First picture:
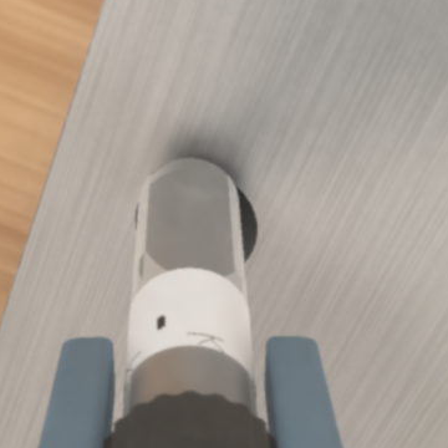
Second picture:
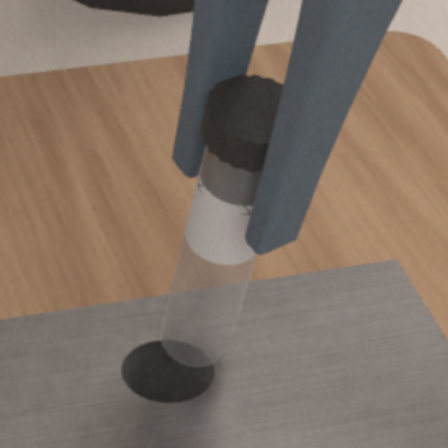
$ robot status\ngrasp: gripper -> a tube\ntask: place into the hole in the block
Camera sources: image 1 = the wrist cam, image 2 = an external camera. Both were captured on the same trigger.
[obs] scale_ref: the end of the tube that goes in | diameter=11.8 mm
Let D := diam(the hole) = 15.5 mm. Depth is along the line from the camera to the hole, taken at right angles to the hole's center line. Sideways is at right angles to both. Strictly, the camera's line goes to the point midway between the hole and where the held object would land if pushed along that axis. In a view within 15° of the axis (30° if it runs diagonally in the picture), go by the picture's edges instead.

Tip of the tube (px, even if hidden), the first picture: (188, 200)
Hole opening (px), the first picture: (195, 226)
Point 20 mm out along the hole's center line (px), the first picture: (160, 310)
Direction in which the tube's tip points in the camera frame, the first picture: [0.01, -0.56, 0.83]
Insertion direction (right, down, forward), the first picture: [0.20, -0.54, 0.82]
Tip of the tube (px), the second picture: (194, 341)
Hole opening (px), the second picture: (167, 370)
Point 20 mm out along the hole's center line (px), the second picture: (173, 277)
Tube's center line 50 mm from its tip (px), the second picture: (252, 126)
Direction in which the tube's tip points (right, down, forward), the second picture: [-0.21, 0.69, 0.70]
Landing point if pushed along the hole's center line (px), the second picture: (192, 358)
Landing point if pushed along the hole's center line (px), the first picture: (194, 187)
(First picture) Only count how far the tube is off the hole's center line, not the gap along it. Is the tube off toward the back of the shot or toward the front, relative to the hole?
Toward the front
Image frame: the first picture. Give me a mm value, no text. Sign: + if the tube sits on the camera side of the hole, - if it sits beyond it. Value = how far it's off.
5
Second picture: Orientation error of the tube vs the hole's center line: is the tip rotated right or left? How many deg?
Left, 7.0°
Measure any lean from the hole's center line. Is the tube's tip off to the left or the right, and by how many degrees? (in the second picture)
The left, 7.0°
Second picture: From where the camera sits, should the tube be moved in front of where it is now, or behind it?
in front
